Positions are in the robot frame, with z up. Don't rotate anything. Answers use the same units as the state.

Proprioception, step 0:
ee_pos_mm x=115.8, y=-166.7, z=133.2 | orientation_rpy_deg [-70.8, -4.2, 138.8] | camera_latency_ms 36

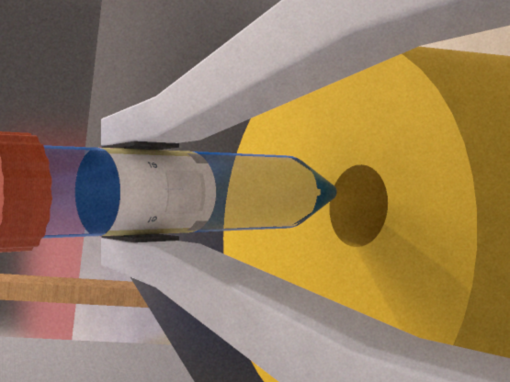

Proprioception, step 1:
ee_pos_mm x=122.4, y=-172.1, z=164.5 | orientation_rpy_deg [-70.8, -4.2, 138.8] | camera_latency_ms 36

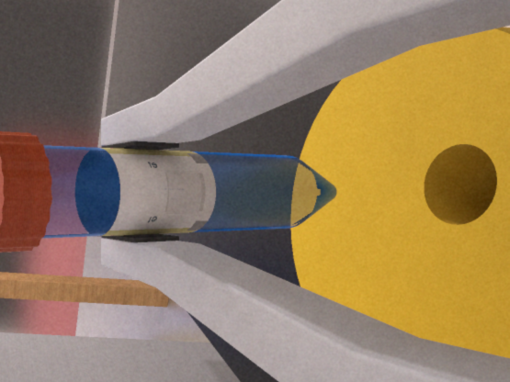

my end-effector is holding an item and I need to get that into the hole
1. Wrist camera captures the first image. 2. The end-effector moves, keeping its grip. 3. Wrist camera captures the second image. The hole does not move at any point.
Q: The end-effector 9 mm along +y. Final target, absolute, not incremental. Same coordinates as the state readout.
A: x=122.4, y=-163.1, z=164.5
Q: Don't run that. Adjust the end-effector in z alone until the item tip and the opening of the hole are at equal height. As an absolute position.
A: x=122.4, y=-172.1, z=132.2
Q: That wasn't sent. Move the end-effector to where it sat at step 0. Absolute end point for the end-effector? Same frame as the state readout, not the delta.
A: x=115.8, y=-166.7, z=133.2
